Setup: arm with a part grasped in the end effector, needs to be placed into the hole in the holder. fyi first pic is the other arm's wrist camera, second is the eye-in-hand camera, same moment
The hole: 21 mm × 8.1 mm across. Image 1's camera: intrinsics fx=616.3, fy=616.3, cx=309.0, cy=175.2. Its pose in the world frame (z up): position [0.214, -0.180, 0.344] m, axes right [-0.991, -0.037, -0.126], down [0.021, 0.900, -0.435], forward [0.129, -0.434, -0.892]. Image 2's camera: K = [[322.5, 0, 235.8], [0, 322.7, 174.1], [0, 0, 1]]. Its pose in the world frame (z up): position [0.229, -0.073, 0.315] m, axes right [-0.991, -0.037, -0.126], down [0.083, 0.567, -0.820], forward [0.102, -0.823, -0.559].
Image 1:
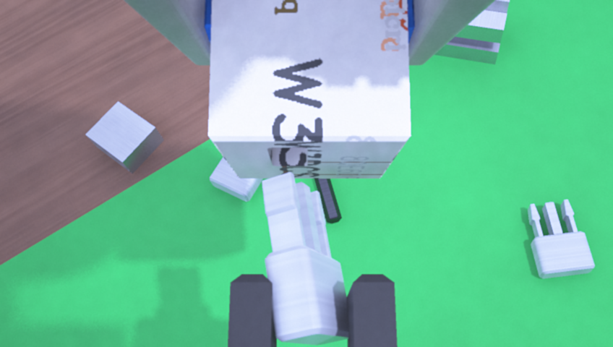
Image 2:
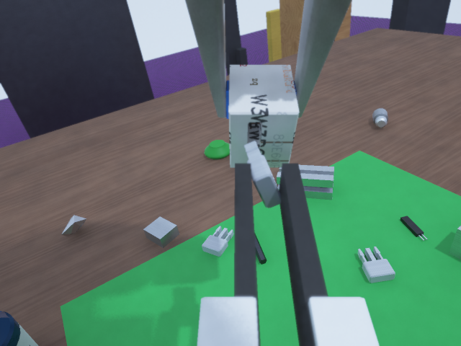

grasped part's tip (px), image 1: (291, 187)
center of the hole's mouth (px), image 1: (288, 157)
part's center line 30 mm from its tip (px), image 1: (314, 316)
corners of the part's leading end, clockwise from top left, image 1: (261, 181), (290, 172), (319, 192), (293, 200)
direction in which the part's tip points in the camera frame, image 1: [-0.17, -0.92, 0.35]
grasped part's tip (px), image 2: (254, 154)
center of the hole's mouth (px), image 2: (254, 135)
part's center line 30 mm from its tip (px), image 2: (266, 186)
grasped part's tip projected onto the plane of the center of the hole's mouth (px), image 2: (254, 148)
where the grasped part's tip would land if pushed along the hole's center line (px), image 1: (292, 166)
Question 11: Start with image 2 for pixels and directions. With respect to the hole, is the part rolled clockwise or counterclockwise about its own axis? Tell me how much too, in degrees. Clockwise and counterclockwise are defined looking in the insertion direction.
counterclockwise, 21°
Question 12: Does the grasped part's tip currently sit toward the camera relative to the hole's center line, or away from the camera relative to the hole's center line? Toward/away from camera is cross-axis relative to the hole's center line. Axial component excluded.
away
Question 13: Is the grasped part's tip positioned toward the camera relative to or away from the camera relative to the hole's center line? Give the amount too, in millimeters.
away, 10.4 mm
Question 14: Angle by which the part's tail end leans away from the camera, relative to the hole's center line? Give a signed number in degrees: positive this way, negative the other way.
-11
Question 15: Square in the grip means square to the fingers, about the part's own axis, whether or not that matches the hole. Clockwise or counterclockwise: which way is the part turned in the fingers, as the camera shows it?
counterclockwise
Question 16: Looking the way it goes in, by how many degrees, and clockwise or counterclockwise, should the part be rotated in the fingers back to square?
It should be rotated 22° clockwise back to square.
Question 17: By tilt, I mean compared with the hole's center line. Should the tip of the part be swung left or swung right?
It should be swung right.
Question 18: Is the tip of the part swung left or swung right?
It's swung left.
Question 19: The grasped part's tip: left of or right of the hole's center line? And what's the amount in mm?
left, 0.4 mm
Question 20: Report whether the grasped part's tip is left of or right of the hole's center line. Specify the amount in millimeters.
left, 0.4 mm
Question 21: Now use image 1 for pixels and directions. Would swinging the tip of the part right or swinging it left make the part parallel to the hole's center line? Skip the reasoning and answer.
right
